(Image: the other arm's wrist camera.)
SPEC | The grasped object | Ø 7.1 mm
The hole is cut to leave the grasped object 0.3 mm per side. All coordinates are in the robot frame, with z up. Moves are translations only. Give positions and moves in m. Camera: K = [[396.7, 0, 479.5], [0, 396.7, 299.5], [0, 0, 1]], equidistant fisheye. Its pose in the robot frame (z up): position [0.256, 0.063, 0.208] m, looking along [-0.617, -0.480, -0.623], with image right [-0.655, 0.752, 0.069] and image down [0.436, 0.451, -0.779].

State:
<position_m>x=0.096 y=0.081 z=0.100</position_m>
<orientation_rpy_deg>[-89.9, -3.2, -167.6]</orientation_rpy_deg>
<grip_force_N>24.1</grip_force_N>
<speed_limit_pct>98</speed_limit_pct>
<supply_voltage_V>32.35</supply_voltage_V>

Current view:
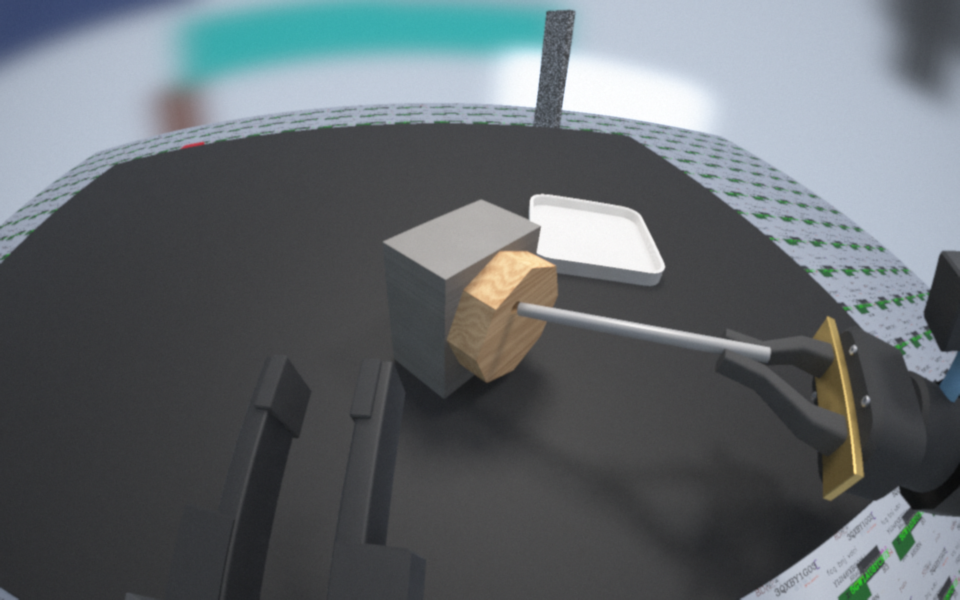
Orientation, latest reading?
[-89.9, -3.2, -167.6]
